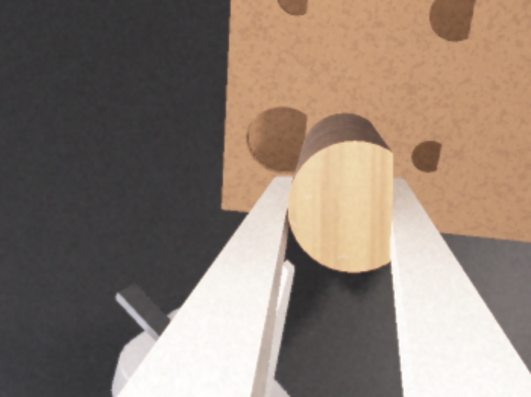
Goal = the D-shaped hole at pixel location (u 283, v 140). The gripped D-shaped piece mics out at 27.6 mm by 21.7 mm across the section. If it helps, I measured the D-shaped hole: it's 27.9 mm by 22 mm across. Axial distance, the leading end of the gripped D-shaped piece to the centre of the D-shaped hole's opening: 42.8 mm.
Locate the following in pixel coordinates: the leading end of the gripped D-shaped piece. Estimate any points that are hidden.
(344, 156)

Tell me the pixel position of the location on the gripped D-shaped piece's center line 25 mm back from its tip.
(347, 169)

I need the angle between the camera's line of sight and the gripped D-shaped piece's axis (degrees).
8.5

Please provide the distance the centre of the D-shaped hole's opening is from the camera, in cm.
25.5 cm

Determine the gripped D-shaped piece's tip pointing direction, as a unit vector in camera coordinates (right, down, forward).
[-0.02, -0.10, 0.99]

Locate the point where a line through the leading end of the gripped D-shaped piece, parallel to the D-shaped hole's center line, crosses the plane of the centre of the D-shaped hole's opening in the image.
(345, 103)

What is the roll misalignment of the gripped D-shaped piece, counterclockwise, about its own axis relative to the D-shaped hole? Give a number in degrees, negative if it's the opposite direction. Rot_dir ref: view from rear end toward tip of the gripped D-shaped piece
6.1

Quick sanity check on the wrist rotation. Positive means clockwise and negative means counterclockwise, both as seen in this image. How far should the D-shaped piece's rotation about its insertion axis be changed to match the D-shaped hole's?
6.1°

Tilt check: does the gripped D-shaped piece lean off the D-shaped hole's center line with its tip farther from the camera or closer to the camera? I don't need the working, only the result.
farther

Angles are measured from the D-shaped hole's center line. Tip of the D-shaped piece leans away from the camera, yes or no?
Yes

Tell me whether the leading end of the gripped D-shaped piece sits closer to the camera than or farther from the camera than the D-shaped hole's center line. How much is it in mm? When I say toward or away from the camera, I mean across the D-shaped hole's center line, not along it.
18.6 mm closer

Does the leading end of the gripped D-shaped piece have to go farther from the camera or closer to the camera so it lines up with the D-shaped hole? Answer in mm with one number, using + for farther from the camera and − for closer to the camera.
18.6
